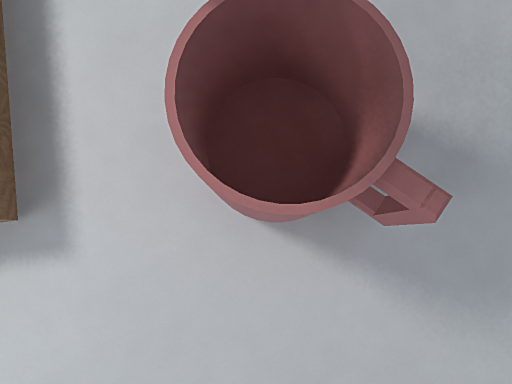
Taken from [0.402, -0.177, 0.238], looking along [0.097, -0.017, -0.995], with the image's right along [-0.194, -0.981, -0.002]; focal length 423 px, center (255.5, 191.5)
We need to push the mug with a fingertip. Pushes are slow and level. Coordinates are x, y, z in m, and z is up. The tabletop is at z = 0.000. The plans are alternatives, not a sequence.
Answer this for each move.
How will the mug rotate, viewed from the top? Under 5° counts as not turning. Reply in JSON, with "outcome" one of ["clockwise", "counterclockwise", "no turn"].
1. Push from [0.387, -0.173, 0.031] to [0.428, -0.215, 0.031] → {"outcome": "counterclockwise"}
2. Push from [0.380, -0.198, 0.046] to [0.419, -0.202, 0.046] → {"outcome": "no turn"}
